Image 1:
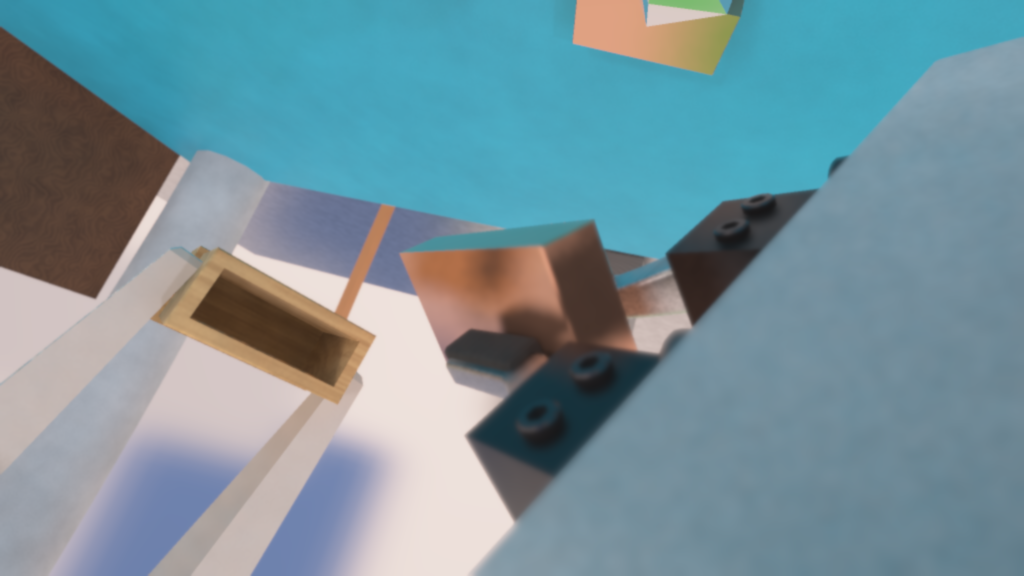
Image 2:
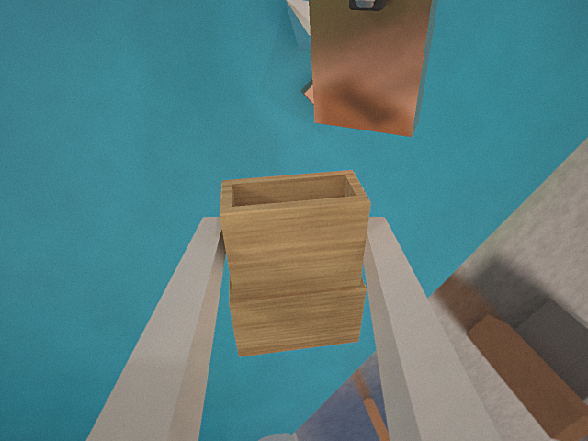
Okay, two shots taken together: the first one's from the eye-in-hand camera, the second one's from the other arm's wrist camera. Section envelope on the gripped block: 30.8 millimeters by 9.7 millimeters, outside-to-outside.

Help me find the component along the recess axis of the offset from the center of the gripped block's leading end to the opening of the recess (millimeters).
8.8 mm
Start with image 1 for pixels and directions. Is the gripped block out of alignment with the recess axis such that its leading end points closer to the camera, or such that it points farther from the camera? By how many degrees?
farther, 6°
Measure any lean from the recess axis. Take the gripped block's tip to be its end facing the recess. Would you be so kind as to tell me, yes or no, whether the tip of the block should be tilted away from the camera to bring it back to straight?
No
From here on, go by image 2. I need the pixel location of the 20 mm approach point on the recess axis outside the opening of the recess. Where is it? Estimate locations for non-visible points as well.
(290, 118)
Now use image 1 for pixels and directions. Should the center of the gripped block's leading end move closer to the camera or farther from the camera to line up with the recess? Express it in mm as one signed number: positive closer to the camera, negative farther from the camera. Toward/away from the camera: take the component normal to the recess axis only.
32.5
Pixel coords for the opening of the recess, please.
(282, 330)
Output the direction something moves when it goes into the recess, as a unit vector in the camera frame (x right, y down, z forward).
[-0.59, 0.01, 0.81]
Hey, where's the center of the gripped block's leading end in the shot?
(442, 304)
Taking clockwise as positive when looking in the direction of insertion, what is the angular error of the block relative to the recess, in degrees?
34°
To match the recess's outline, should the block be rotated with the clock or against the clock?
against
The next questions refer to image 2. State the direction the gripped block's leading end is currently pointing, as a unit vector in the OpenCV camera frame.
[0.08, 0.74, 0.66]
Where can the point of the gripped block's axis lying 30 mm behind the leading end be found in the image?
(371, 17)
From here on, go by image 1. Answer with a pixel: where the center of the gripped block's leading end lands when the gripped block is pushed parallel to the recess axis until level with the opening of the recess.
(425, 302)
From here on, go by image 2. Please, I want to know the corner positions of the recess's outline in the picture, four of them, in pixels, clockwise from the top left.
(232, 184), (345, 174), (356, 195), (232, 206)
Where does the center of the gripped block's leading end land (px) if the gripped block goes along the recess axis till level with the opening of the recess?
(362, 149)
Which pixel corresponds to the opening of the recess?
(292, 189)
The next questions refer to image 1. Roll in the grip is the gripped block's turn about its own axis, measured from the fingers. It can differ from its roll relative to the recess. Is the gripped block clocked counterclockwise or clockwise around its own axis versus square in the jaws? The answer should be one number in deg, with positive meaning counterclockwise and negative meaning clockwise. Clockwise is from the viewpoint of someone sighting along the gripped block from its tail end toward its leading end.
-7
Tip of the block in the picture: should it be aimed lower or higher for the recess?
lower
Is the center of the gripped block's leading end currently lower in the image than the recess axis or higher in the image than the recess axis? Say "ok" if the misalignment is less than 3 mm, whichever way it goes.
higher
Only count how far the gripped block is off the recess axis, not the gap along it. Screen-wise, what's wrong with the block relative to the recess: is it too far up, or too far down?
It's too far up on the screen.
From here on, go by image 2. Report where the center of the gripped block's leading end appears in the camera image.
(365, 123)
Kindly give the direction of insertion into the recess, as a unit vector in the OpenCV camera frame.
[0.02, 0.81, 0.59]
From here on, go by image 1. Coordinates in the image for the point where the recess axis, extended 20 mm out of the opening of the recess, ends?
(306, 339)
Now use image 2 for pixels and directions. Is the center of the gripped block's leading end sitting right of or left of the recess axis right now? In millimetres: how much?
right, 20.5 mm
